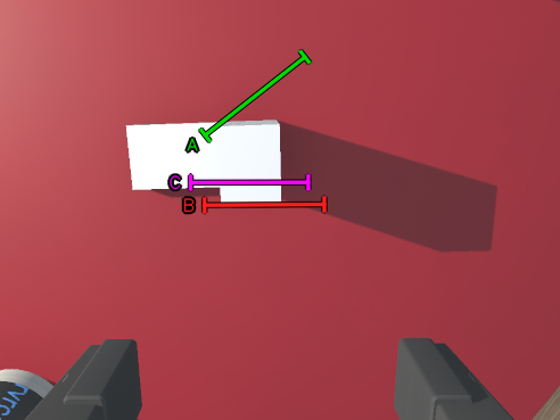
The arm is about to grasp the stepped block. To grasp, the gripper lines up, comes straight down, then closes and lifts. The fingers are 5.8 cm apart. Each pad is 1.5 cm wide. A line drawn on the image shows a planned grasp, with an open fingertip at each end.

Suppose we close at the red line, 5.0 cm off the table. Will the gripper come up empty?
No.
